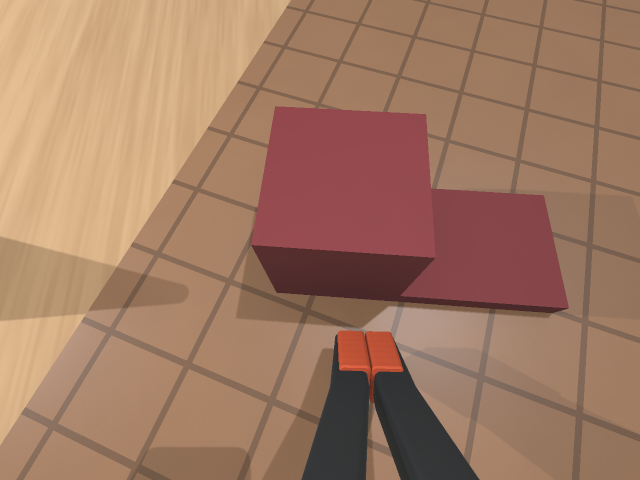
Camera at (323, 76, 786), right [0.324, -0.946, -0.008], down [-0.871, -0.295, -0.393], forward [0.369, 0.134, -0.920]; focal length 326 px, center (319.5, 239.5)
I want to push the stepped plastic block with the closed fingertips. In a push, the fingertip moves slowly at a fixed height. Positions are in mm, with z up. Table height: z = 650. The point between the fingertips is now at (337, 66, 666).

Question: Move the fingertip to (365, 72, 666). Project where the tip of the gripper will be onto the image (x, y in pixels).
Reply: (366, 270)

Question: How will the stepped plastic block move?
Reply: It slides along with almost no turn.
